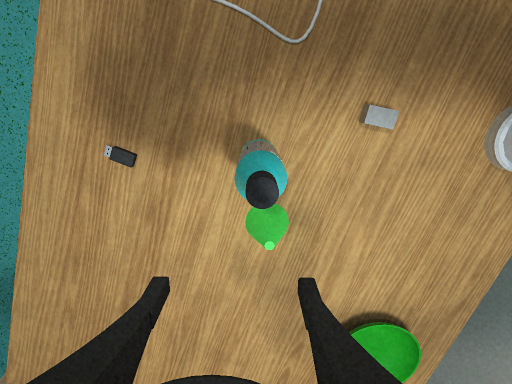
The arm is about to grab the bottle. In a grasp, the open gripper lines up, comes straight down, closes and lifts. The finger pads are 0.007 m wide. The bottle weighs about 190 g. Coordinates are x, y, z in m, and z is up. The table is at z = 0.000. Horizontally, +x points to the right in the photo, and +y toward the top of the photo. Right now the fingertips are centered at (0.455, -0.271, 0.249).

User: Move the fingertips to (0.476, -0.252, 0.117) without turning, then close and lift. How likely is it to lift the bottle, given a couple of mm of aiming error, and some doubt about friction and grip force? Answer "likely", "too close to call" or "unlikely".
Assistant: likely

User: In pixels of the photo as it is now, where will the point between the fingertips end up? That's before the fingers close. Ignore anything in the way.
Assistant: (265, 183)

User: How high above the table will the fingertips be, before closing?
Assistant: 0.117 m

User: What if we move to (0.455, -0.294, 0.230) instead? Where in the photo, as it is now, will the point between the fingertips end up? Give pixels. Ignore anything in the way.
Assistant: (236, 297)

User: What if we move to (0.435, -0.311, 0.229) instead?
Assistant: (206, 318)

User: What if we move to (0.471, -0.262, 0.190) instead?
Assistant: (261, 223)

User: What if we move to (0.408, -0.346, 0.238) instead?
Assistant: (166, 372)
